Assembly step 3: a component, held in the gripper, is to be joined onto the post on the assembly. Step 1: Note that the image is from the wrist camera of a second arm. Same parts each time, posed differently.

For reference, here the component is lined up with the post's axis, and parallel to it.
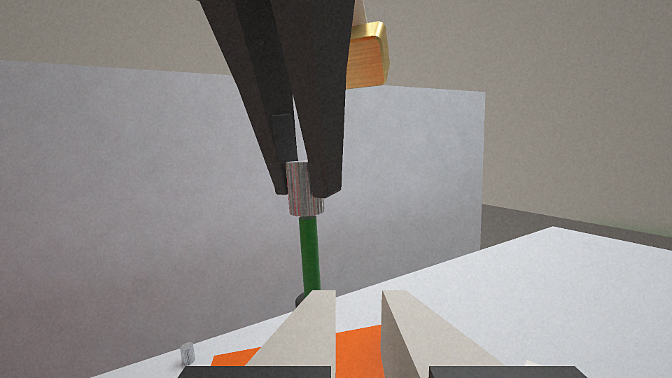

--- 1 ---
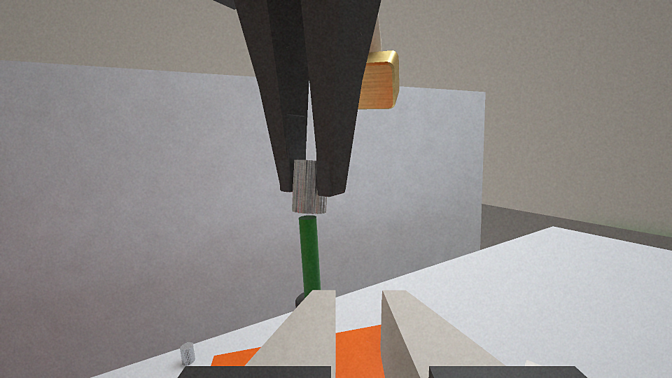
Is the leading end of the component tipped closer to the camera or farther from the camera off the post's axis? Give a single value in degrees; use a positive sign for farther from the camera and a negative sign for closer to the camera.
-5
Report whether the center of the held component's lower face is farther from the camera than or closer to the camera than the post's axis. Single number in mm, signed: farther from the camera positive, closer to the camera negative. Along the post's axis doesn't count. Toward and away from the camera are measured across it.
1.4
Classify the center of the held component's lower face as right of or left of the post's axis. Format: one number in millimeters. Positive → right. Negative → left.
0.8
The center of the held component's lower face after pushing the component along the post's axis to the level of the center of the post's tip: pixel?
(309, 216)
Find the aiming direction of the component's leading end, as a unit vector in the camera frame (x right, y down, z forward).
[-0.06, 1.00, 0.05]

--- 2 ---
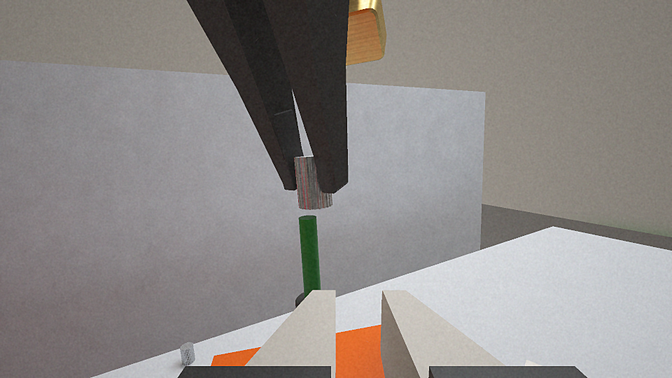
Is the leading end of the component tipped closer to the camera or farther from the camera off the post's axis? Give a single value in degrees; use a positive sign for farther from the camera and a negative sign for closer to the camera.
0
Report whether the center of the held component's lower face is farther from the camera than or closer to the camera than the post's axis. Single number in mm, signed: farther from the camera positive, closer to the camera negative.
2.8
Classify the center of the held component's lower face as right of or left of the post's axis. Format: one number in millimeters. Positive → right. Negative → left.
3.8
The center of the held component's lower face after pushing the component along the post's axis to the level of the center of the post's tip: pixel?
(316, 215)
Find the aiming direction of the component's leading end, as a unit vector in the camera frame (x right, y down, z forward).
[0.07, 0.99, 0.15]

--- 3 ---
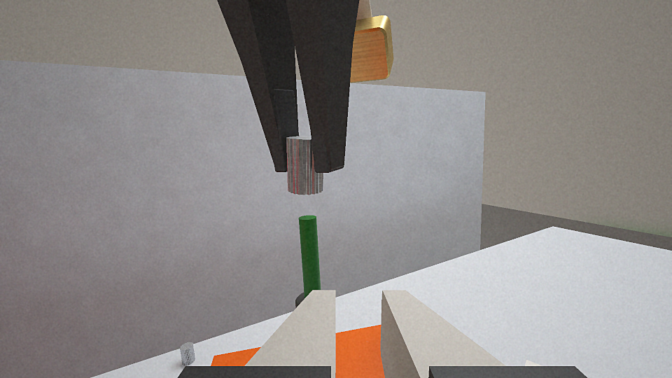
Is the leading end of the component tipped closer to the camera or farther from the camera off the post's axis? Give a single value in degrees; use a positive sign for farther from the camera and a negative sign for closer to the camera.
7
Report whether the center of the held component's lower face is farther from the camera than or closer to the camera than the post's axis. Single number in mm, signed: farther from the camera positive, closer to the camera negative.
0.0
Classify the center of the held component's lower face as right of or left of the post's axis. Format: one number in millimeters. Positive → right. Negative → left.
-0.1
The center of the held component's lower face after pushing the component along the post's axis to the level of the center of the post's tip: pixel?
(307, 217)
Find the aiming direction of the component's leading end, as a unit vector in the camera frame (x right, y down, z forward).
[-0.02, 0.96, 0.27]

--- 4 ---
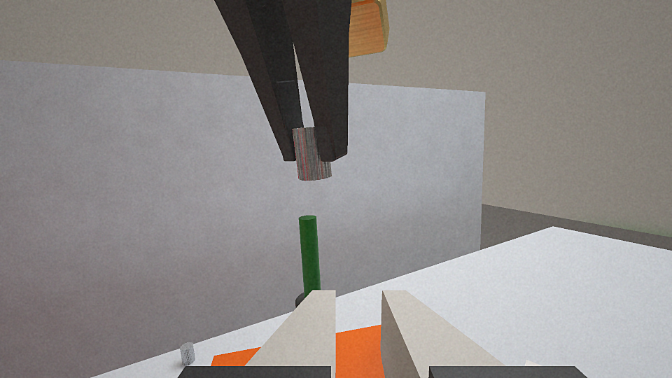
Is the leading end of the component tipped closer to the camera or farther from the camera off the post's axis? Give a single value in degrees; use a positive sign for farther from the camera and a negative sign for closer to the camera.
4
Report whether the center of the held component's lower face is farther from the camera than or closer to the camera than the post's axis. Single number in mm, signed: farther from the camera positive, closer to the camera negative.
5.9
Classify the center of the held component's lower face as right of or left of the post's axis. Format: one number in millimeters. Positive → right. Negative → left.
4.3
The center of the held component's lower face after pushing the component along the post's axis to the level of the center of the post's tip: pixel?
(317, 213)
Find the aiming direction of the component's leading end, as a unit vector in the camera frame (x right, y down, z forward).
[0.09, 0.97, 0.23]

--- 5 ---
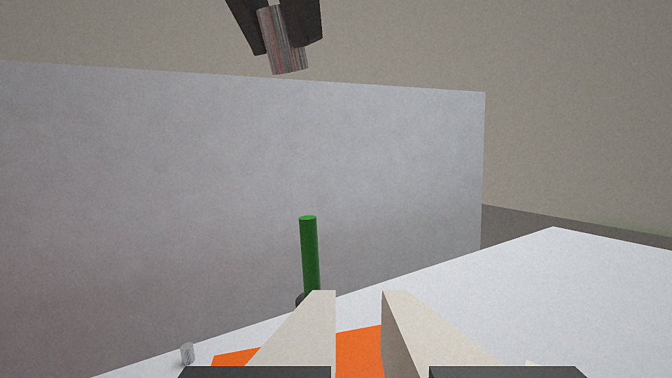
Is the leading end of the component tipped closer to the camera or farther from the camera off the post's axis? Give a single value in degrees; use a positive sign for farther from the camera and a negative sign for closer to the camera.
18
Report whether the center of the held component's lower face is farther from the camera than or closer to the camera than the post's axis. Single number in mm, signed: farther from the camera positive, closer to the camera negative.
2.4
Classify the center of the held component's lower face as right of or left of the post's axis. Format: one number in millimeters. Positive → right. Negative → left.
-2.6
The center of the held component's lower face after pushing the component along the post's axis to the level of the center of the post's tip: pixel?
(301, 216)
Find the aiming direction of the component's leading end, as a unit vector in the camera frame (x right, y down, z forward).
[0.17, 0.87, 0.47]

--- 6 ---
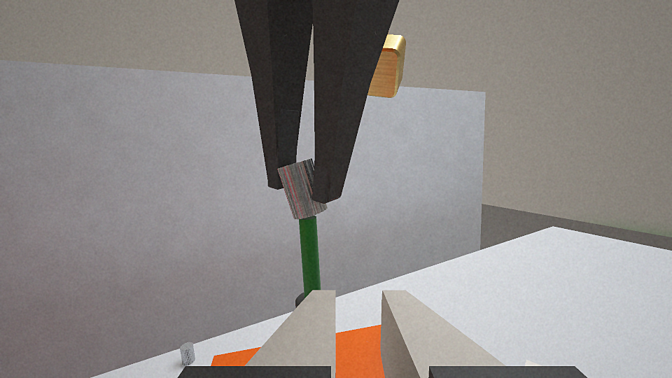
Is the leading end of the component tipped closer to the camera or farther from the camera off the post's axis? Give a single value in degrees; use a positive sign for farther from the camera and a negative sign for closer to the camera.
-2
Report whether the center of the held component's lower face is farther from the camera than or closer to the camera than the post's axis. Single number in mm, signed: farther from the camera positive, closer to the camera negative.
-1.8
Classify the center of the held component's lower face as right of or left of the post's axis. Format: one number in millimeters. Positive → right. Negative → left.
1.4
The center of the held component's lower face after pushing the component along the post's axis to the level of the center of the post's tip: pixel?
(311, 218)
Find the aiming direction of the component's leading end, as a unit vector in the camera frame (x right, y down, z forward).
[0.29, 0.95, 0.14]

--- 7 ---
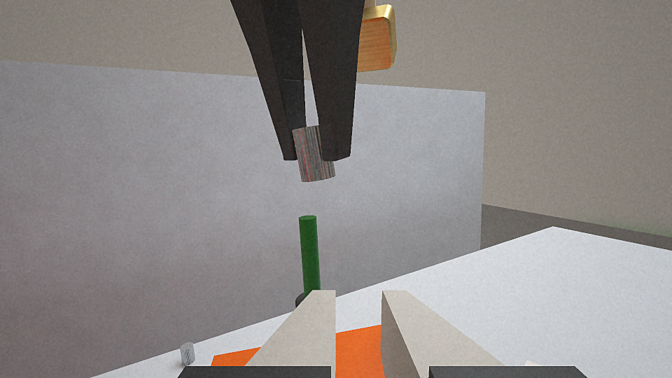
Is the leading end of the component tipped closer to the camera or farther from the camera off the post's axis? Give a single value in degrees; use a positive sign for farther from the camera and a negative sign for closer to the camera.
1
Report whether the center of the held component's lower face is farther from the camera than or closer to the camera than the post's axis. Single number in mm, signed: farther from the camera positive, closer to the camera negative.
2.6
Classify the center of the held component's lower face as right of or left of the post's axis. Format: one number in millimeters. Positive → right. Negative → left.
5.7
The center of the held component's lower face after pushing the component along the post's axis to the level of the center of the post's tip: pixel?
(321, 214)
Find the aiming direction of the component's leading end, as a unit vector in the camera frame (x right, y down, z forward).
[0.16, 0.97, 0.18]
